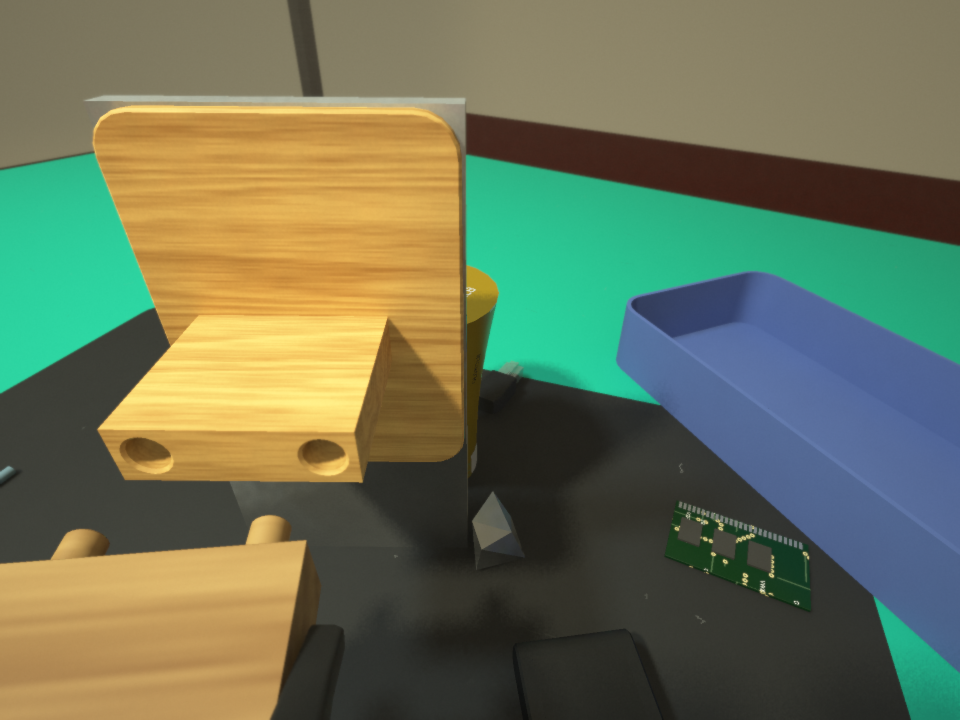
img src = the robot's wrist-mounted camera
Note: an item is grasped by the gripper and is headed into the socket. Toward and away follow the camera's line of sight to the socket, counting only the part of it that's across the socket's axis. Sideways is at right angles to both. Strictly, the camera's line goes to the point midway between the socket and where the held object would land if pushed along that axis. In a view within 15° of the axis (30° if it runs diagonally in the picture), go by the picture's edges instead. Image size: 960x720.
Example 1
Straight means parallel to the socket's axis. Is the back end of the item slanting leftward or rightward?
It slants rightward.
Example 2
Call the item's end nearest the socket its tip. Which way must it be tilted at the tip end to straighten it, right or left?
right
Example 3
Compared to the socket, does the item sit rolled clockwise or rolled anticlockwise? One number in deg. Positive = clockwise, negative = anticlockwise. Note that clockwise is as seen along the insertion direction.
0
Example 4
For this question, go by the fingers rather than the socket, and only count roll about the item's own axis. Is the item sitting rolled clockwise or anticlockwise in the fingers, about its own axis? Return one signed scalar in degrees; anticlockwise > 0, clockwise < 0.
0
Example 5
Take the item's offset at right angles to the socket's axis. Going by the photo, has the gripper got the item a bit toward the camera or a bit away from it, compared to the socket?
A bit away from the camera, 18.8 mm.
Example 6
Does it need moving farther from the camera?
No.
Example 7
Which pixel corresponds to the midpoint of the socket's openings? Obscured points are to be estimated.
[235, 456]
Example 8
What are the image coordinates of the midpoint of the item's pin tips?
[181, 531]
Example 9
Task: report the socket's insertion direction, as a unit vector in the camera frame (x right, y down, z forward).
[0.01, -0.57, 0.82]
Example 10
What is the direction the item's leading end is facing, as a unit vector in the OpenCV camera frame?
[-0.09, -0.61, 0.78]
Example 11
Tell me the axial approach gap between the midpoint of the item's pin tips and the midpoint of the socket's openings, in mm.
9.5 mm
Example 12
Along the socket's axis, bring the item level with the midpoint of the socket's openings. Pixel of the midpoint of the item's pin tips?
[200, 498]
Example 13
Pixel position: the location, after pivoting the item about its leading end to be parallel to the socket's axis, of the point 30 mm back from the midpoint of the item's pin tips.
[103, 672]
